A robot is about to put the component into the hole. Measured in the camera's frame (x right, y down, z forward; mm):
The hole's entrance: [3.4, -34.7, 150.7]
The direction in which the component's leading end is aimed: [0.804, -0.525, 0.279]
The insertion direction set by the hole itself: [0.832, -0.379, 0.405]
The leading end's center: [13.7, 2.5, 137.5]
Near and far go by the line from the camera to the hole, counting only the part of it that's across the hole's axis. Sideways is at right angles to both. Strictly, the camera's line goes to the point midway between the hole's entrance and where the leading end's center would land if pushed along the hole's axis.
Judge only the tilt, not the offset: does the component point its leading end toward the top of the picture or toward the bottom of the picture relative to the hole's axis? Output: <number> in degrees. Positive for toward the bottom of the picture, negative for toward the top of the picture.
-9

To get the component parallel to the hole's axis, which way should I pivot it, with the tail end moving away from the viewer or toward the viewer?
Toward

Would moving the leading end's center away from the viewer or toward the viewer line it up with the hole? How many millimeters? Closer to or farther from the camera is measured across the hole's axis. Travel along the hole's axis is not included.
Away, 13 mm

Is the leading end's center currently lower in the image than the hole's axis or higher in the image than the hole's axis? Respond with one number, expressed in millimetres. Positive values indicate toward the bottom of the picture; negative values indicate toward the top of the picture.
37
